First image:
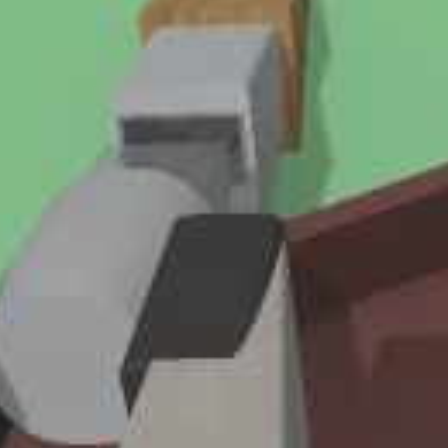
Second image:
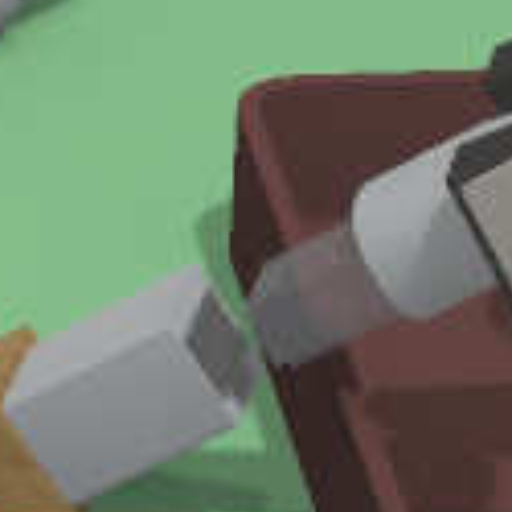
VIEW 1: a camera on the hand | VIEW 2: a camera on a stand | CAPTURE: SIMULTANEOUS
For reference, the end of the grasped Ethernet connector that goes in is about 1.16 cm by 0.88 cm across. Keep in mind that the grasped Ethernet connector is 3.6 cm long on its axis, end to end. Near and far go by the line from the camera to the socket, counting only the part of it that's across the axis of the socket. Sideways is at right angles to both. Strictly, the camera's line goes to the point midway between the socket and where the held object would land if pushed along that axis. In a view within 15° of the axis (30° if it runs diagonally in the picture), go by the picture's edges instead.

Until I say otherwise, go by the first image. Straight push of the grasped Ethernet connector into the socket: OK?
Yes. It's lined up and straight, so push it straight in.
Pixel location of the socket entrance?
[183, 150]
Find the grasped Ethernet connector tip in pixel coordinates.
[169, 175]
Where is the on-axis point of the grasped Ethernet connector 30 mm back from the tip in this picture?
[91, 330]
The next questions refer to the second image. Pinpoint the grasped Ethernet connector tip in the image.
[267, 316]
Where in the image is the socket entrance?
[215, 343]
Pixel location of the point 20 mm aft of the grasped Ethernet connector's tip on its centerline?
[430, 233]
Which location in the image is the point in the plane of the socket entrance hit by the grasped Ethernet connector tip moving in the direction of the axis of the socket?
[215, 342]
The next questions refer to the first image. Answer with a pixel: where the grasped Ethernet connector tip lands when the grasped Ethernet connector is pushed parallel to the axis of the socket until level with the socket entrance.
[183, 149]
